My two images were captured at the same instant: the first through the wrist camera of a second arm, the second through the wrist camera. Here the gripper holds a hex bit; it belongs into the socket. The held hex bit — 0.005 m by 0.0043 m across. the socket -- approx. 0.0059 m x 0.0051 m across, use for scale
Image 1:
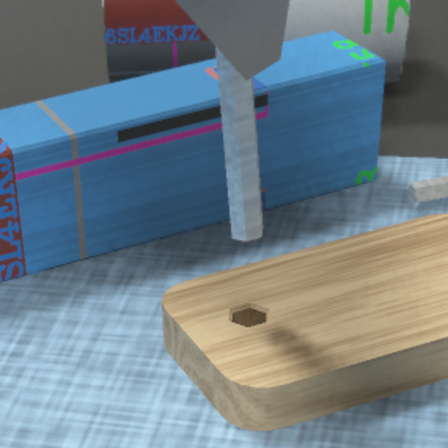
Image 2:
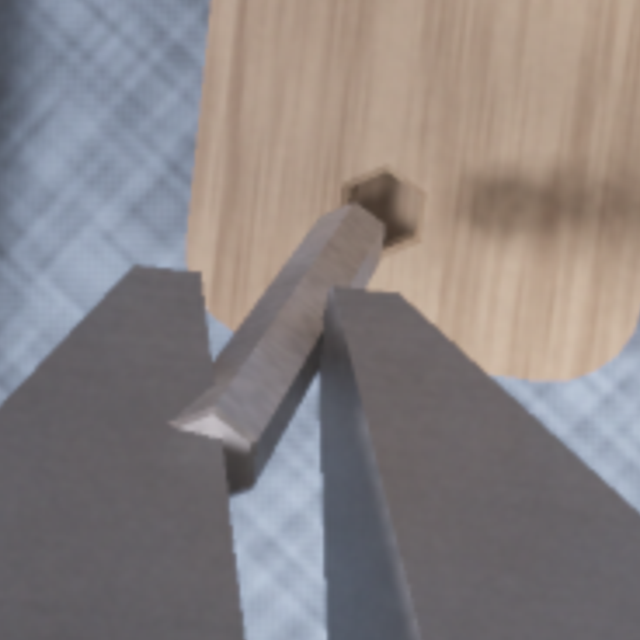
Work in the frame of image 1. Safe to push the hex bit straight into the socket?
Not yet. Swing the hex bit's rear end 5 degrees right and 2 degrees farther from the camera, pivoting on its tip. Then slide it straight in.
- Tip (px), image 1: (247, 234)
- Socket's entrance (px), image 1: (249, 315)
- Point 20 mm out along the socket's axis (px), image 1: (251, 192)
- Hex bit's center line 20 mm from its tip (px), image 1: (237, 103)
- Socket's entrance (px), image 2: (382, 212)
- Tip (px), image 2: (350, 237)
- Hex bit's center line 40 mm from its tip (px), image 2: (239, 410)
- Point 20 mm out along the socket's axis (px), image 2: (347, 250)
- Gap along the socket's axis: 13 mm
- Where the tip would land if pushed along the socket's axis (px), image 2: (373, 213)
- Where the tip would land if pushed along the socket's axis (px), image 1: (246, 313)
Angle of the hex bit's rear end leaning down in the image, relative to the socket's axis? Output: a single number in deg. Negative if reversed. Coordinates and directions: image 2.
5
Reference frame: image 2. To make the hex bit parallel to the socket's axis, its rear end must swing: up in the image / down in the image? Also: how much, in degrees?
Up, 5 degrees
